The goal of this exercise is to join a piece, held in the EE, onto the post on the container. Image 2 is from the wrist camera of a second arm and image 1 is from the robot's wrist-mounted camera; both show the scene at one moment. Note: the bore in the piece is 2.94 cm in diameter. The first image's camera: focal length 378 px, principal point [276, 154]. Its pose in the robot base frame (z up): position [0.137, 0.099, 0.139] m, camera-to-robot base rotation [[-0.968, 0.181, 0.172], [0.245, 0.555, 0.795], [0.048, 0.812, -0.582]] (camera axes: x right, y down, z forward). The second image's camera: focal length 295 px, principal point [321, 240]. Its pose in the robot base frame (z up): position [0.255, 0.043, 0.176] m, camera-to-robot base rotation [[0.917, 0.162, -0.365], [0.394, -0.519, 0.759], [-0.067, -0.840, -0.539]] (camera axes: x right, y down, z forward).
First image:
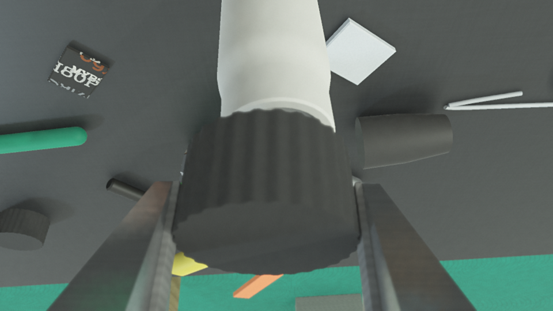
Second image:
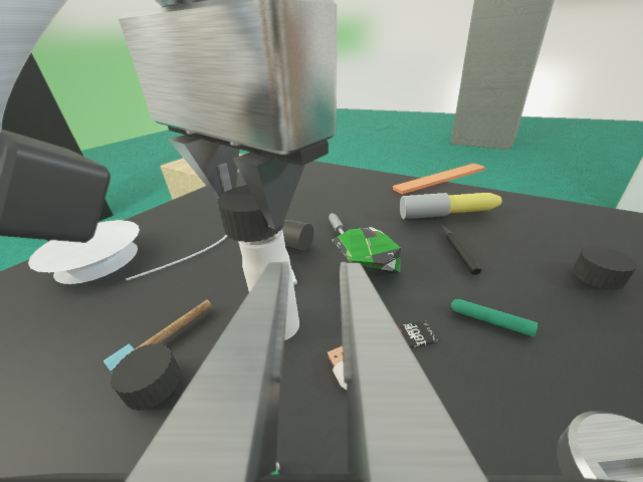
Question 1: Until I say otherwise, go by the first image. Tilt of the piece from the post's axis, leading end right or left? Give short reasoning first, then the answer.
Leading end at [268, 162]
10 mm back along its center line: [267, 203]
If it were straight, that would be at [270, 203]
The difference has a component of 2.6 px left
At about 4.98 px/mm, that's 2.6 / 4.98 = 0.5 mm
Its rear end leans asin(0.5 / 10) = 3° that way, so its leading end points right
Answer: right
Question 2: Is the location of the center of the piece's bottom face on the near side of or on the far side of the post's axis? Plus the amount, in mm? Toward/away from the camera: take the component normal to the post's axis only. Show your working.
The first image: leading end at [268, 162], post at [277, 139]
The second image: leading end at [254, 225], post at [260, 235]
Let g be the gap along the axis, d the offset away from the first image's camera, and s the offset to the right in the first image
s ≈ -2.5 mm
In the first image it looks 4.9 mm out along the axis: 0.79 g + 0.61 d + 0.01 s = 4.9
In the second image it looks -2.3 mm across the axis (right is positive): 0.78 d - 0.62 s = -2.3
Solving: g = 10.0 mm, d = -4.9 mm
Answer: 4.9 mm to the near side
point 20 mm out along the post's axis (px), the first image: [282, 214]
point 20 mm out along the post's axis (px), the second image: [254, 206]
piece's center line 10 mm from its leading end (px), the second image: [252, 210]
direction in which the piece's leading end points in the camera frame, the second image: [0.03, 0.82, 0.57]
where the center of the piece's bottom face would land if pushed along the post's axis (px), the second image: [257, 239]
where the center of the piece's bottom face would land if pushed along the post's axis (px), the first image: [266, 127]
